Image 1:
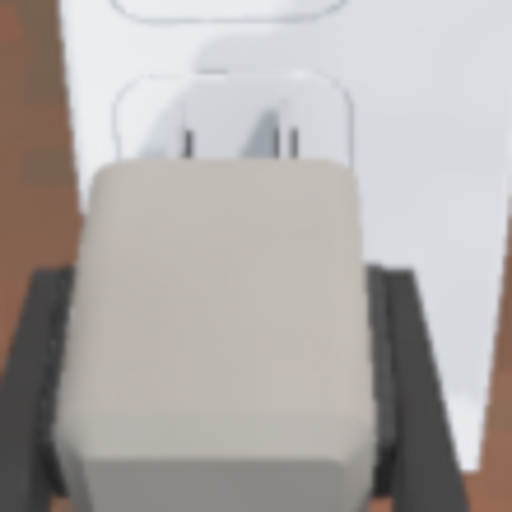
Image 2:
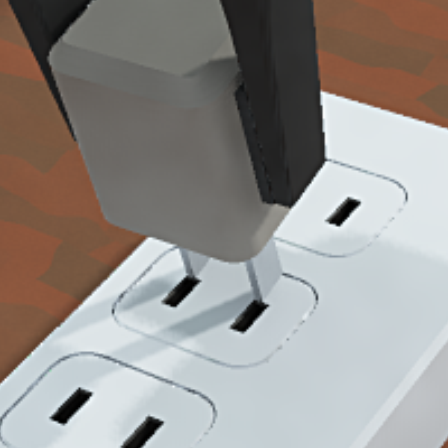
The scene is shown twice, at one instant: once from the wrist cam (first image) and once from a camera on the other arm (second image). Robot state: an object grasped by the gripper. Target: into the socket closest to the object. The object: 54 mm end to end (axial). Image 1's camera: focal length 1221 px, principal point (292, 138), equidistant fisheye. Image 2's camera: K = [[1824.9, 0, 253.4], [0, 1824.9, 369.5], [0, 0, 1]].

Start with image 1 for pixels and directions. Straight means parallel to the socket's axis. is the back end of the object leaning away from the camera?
yes

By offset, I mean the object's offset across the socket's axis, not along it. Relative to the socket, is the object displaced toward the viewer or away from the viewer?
Toward the viewer
